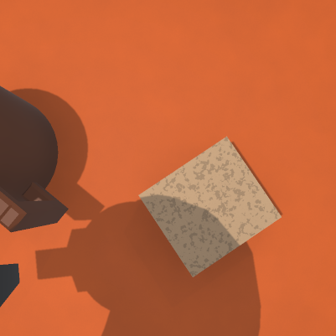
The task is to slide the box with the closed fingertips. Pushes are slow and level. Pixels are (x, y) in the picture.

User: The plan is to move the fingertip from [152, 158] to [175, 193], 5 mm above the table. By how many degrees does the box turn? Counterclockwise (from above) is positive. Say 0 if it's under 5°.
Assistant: 13
